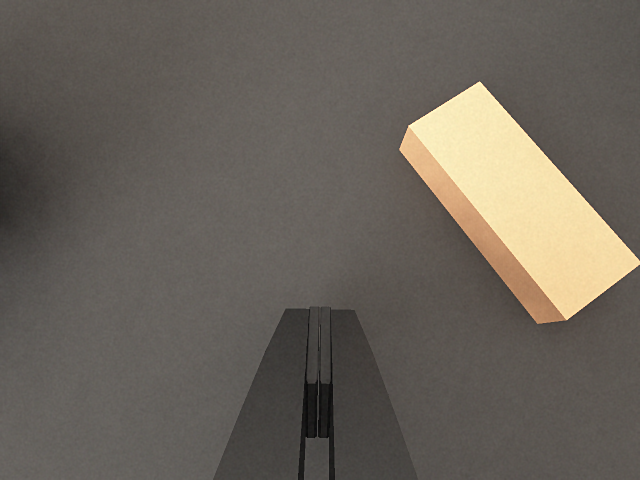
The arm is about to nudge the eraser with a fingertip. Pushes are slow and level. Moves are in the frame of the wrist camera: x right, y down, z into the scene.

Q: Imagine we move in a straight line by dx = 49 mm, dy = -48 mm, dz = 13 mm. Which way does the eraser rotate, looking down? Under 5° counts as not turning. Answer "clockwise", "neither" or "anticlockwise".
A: clockwise
